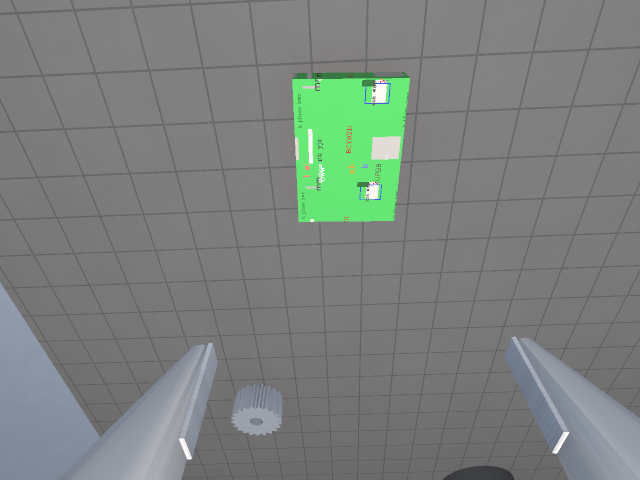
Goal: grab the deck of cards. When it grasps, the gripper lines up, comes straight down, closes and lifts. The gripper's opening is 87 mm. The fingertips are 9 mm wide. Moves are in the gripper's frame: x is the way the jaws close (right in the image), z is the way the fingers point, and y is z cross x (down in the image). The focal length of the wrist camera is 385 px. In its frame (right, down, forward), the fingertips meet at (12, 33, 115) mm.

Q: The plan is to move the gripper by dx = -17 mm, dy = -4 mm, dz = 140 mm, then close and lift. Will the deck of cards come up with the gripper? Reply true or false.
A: false

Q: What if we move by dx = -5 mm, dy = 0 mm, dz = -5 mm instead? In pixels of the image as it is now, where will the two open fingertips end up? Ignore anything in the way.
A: (194, 365) and (496, 359)

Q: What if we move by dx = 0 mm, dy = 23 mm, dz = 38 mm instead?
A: (245, 317) and (456, 312)
